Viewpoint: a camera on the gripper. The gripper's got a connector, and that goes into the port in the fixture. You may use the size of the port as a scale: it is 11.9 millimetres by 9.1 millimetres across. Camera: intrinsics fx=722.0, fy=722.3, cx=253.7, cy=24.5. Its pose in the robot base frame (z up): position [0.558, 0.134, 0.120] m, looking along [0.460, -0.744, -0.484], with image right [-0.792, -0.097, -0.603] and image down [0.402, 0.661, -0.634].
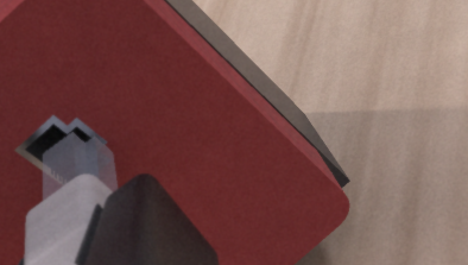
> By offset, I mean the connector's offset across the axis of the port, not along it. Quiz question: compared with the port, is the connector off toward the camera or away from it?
Away from it
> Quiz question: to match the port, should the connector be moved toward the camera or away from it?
Toward it
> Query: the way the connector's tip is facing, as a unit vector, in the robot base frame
[0.42, -0.91, 0.00]
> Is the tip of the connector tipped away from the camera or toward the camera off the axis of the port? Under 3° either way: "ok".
ok
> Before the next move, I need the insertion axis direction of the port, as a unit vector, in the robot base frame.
[0.47, -0.88, 0.00]
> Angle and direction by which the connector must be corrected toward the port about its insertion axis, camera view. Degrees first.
4.7° counterclockwise
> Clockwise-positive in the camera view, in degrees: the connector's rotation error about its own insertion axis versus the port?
4.7°
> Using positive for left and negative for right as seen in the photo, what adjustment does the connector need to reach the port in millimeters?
+2.5 mm
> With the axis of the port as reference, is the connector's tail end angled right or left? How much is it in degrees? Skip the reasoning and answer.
left, 2.0°
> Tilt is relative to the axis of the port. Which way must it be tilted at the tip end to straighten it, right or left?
left
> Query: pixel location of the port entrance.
(64, 155)
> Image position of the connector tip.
(79, 161)
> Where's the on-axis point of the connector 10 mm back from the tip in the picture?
(81, 197)
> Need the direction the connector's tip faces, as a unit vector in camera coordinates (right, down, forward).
[-0.25, -0.43, 0.87]
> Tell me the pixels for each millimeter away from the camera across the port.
4.8
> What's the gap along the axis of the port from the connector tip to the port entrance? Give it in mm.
0.3 mm
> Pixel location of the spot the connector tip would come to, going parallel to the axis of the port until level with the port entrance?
(79, 160)
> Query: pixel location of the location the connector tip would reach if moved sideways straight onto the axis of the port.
(64, 156)
